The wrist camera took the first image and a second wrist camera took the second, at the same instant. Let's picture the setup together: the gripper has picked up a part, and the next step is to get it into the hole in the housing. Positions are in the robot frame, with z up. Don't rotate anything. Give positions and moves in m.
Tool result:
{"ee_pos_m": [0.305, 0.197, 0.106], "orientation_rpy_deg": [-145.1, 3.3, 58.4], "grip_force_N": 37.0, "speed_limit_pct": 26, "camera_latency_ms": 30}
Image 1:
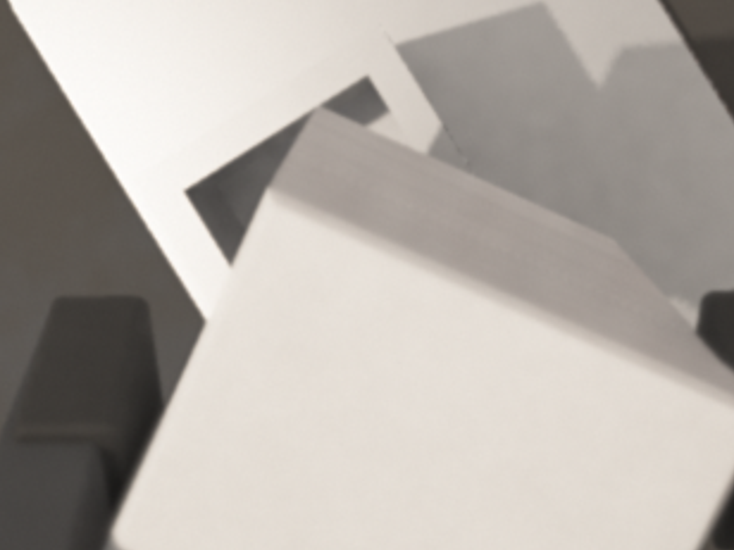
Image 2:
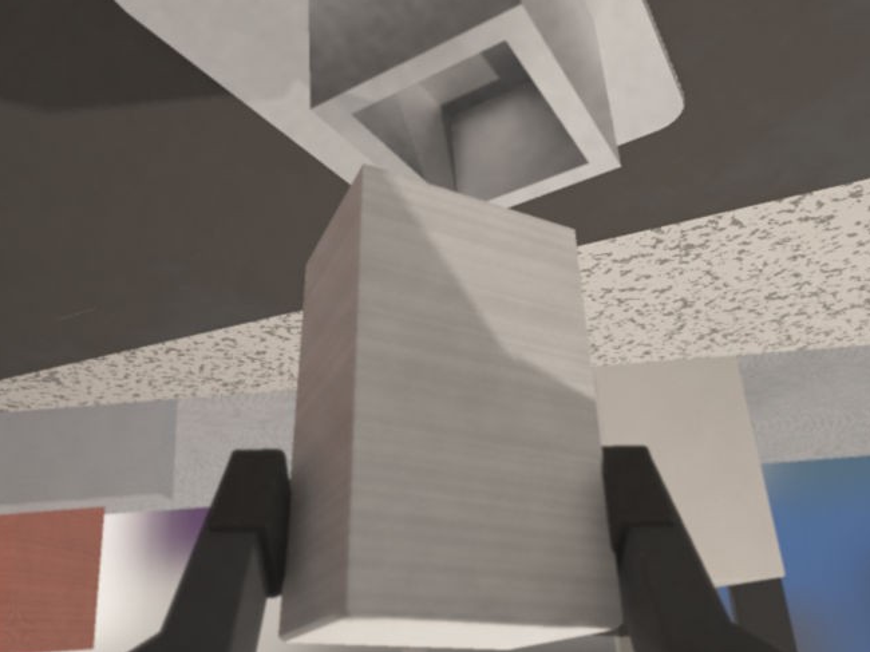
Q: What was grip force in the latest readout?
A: 37.0 N

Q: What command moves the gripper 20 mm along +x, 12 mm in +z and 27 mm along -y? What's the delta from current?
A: [0.020, -0.027, 0.012]
